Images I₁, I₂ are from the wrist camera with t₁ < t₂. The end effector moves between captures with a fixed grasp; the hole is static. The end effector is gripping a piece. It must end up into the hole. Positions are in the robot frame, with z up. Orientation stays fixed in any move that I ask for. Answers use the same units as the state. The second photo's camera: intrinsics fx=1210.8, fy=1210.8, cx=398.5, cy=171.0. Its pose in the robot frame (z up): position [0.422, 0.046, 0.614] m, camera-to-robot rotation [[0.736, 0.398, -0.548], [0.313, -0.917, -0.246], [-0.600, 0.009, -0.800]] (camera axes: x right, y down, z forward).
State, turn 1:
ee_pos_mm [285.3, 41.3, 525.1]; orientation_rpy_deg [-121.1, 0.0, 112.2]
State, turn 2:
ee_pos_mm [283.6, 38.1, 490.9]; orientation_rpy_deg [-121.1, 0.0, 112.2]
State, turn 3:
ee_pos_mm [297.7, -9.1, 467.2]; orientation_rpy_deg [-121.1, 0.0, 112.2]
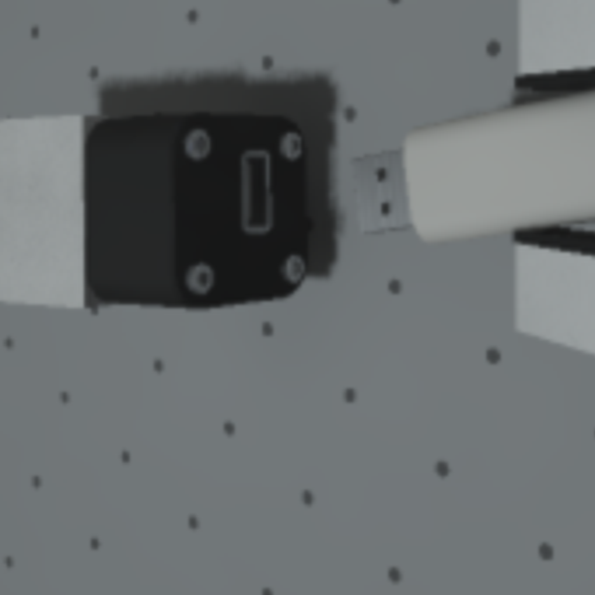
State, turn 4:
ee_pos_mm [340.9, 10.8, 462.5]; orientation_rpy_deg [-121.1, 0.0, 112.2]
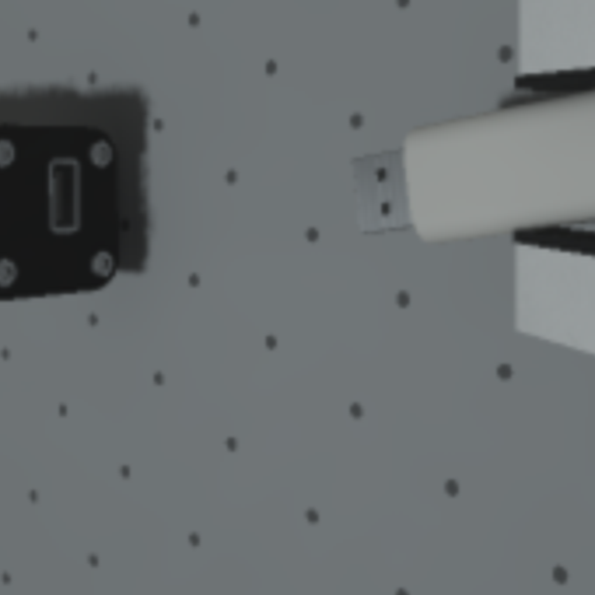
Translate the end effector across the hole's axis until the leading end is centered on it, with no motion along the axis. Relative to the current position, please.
[-0.1, 0.2, -0.8]

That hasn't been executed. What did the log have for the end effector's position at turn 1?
[285.3, 41.3, 525.1]
